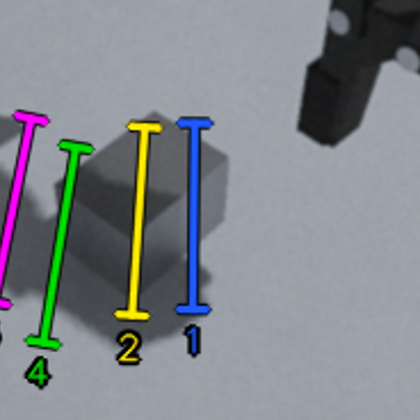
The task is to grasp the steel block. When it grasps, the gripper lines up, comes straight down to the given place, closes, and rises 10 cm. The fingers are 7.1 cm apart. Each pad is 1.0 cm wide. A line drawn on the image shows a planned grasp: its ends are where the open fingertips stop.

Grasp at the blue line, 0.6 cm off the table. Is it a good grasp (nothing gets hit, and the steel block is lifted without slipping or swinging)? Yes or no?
No
